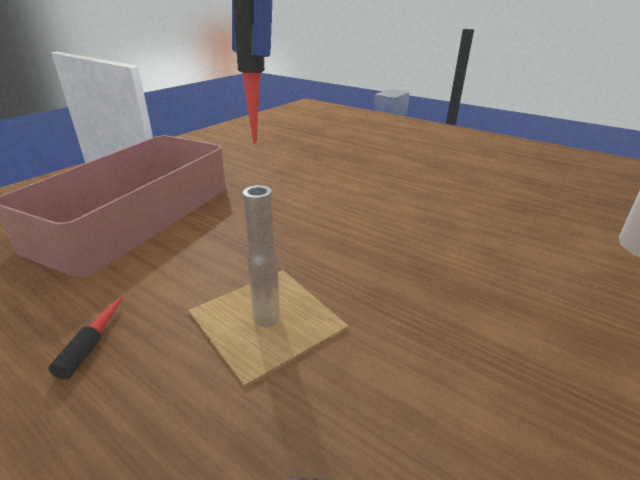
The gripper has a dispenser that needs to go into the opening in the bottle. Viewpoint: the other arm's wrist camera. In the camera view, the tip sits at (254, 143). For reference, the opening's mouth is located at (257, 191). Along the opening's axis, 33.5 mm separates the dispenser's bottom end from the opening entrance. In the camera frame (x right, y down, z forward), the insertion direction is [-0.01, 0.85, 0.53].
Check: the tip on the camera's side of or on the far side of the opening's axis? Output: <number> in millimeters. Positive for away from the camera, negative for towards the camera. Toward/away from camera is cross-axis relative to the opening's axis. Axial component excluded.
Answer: +7.2

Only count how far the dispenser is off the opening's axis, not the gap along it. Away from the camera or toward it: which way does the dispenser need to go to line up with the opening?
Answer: toward

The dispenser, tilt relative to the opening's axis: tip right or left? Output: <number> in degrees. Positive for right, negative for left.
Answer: -1

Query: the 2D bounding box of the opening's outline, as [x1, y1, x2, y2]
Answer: [247, 187, 267, 195]

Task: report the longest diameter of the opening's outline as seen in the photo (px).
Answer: 20

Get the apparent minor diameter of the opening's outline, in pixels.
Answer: 8

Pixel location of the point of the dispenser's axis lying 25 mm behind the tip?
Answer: (253, 106)

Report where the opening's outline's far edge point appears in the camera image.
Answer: (257, 187)

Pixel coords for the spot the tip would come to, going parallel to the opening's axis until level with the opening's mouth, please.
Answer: (258, 187)

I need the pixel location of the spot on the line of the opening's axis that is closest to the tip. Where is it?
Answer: (254, 146)
